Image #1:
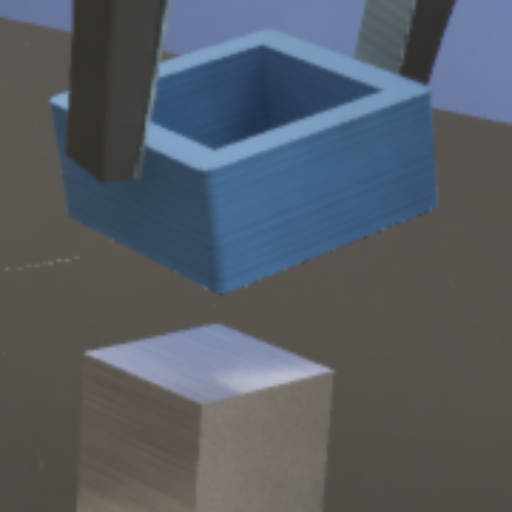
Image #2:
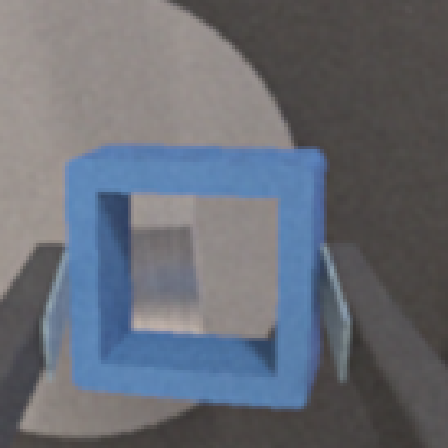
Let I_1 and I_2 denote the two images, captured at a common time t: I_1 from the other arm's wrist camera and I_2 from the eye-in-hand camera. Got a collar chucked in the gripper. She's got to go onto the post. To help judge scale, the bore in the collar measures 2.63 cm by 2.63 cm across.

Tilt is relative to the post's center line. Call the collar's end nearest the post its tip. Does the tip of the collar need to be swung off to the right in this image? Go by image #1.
No.

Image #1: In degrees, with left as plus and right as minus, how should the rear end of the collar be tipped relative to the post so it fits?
-9.7°

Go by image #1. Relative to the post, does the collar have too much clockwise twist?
Yes.

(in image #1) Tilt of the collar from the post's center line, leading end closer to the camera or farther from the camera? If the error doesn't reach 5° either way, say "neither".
farther

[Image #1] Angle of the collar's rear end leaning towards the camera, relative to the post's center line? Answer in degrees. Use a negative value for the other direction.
9.2

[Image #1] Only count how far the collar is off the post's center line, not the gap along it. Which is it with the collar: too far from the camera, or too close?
Too far from the camera, 16.0 mm.
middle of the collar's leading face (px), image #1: (253, 210)
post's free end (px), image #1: (210, 361)
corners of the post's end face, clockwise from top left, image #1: (84, 352), (217, 323), (333, 370), (202, 404)
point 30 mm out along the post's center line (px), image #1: (225, 129)
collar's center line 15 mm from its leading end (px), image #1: (240, 104)
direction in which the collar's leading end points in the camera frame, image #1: [0.04, 0.89, 0.45]
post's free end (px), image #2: (136, 293)
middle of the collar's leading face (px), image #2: (210, 257)
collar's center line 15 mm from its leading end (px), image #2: (188, 282)
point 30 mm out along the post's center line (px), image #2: (123, 346)
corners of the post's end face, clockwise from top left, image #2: (66, 240), (190, 226), (205, 344), (84, 357)
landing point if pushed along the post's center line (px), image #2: (209, 236)
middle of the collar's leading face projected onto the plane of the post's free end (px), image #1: (245, 324)
